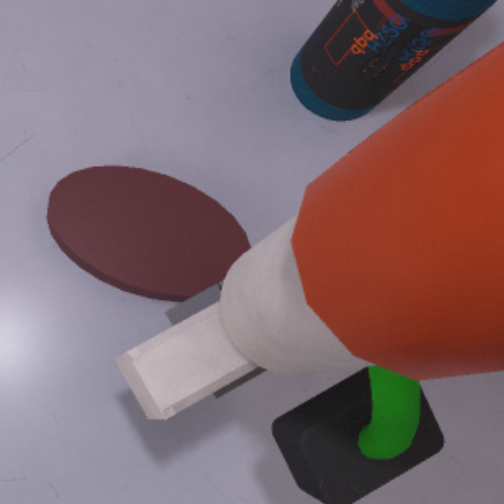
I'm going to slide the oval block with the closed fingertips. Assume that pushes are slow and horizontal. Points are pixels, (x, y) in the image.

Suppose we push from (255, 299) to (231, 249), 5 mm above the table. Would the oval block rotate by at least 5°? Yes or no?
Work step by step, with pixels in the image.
In the image, it goes mostly up.
The center of mass is at (145, 233).
The push's line passes right of the center of mass.
Pushing up, right of the center of mass, turns it counterclockwise.
Answer: Yes
